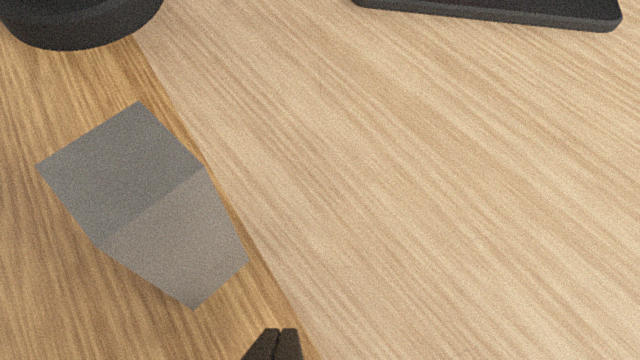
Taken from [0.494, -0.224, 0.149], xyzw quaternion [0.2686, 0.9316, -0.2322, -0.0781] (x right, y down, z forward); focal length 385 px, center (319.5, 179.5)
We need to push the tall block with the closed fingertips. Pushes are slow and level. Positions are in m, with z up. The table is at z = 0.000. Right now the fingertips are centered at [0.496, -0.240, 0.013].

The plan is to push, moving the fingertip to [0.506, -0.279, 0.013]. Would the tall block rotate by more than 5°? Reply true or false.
false

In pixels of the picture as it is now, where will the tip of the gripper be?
[201, 260]
